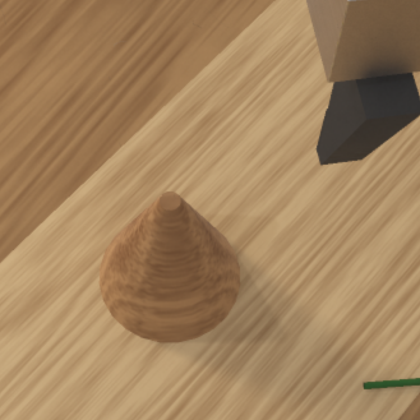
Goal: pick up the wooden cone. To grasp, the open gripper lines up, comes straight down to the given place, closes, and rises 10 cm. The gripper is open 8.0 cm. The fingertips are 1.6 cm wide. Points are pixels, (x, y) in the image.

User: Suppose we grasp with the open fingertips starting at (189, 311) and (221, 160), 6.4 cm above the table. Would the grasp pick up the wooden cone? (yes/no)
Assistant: no
